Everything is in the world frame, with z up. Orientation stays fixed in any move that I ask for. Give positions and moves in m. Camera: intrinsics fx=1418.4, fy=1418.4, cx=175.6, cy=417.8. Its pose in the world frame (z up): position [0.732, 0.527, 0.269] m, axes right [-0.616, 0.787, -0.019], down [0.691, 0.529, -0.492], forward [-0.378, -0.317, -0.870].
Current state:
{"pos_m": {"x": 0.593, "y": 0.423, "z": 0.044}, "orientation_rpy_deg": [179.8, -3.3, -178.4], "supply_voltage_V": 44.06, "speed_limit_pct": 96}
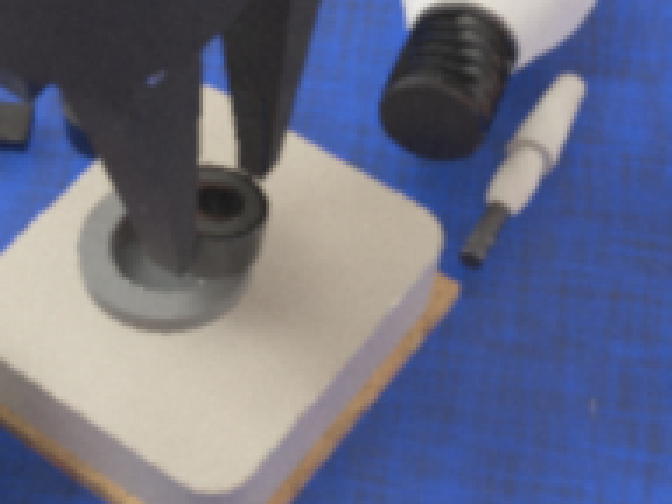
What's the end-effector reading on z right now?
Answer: 0.044

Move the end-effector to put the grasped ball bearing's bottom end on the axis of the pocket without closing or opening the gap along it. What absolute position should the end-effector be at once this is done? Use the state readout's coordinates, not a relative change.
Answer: {"x": 0.597, "y": 0.415, "z": 0.044}
